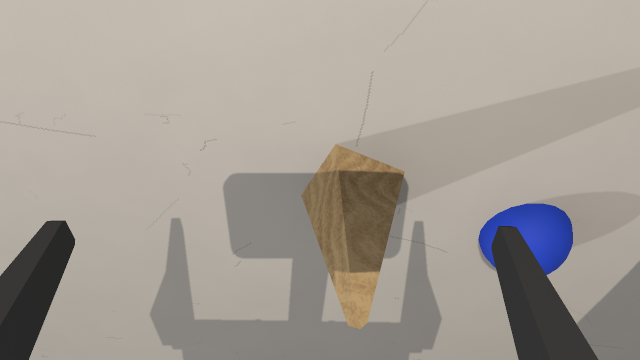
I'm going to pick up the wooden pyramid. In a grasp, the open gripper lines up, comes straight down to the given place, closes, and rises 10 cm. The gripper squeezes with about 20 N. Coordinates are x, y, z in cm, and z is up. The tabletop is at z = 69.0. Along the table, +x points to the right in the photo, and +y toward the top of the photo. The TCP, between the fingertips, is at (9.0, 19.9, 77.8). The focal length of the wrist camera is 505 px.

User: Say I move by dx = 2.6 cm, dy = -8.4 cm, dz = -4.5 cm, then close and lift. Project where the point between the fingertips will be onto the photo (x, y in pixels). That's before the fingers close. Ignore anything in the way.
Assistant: (362, 283)

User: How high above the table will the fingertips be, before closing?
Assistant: 4.4 cm

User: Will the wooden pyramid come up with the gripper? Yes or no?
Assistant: No
